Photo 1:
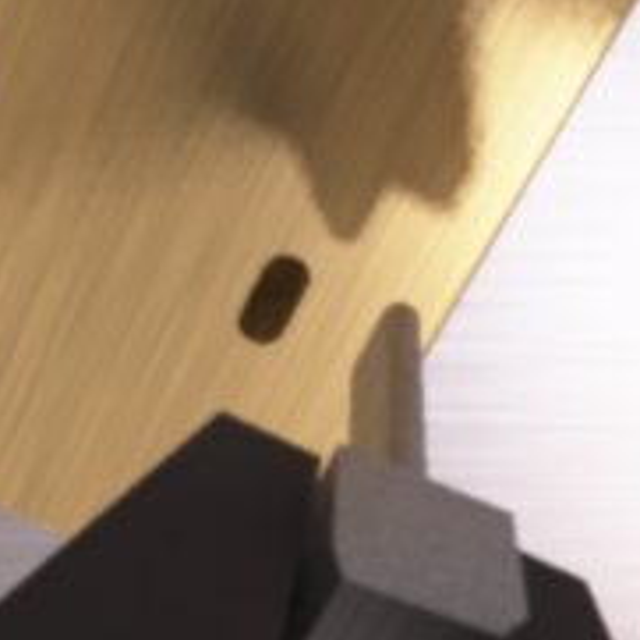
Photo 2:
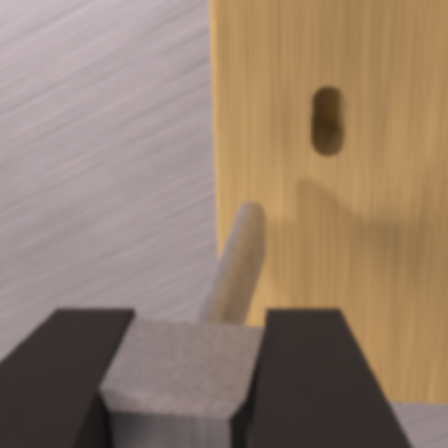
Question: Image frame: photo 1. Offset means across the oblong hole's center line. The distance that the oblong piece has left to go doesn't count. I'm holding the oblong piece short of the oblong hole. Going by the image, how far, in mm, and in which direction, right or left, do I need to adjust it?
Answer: 9 mm, left
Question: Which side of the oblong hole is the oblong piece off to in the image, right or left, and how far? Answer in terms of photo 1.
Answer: Right, 9 mm
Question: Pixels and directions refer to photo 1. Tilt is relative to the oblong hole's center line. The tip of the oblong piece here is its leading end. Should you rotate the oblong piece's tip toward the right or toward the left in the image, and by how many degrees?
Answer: Toward the right, 3°
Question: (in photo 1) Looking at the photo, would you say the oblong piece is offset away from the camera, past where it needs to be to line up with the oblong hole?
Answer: No
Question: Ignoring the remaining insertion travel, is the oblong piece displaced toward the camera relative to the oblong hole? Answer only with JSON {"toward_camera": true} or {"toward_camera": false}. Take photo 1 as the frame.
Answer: {"toward_camera": true}
